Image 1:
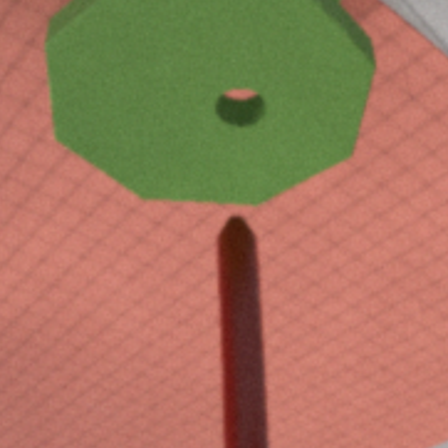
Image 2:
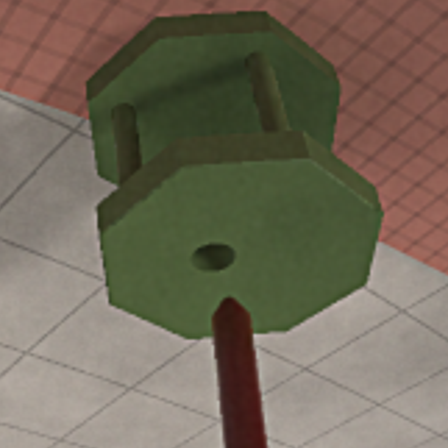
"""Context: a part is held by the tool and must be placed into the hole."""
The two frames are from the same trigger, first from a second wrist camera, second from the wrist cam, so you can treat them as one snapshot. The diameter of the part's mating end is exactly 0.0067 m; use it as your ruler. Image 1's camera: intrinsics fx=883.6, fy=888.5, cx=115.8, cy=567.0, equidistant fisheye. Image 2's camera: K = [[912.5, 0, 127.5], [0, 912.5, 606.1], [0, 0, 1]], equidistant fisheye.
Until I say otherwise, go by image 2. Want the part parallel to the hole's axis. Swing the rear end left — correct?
no

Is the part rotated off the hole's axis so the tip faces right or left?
right

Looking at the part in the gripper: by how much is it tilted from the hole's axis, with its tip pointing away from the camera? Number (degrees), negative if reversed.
+7

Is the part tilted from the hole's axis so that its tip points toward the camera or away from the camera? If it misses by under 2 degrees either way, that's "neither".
away

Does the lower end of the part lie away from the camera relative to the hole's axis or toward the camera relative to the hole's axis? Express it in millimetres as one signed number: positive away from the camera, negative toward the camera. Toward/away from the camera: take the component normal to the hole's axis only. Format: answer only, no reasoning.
-8.9
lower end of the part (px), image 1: (235, 219)
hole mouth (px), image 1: (240, 108)
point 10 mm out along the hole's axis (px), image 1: (242, 148)
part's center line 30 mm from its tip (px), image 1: (244, 387)
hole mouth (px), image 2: (213, 257)
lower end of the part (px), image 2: (228, 302)
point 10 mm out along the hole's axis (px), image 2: (220, 299)
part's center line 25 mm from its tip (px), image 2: (242, 419)
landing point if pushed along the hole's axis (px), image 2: (215, 226)
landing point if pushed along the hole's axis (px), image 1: (234, 146)

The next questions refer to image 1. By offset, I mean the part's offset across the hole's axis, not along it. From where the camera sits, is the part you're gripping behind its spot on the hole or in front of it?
Behind

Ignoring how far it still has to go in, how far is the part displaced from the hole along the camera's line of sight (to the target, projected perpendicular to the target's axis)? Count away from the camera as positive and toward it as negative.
+9.0 mm
